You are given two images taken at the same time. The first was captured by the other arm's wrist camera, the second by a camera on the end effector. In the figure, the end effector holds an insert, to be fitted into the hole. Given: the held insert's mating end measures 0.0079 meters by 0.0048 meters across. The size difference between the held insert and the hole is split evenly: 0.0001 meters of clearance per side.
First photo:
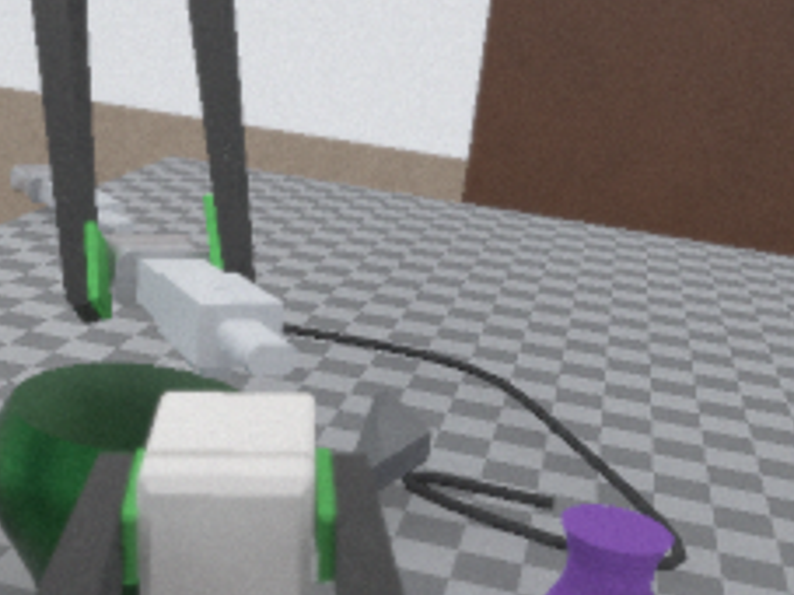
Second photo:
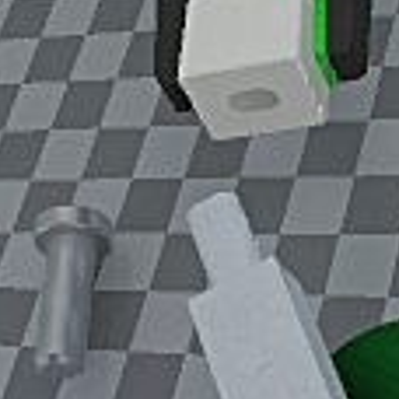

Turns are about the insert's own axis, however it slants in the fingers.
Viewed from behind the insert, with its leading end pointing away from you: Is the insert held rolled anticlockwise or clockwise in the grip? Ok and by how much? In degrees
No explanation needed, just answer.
anticlockwise, 18 deg
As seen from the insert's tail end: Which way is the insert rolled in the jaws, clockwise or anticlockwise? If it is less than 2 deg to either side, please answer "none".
anticlockwise
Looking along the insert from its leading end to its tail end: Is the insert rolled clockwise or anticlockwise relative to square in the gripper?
clockwise
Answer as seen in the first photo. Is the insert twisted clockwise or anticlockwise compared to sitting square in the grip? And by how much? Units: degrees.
clockwise, 18 deg
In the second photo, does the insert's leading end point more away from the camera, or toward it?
away
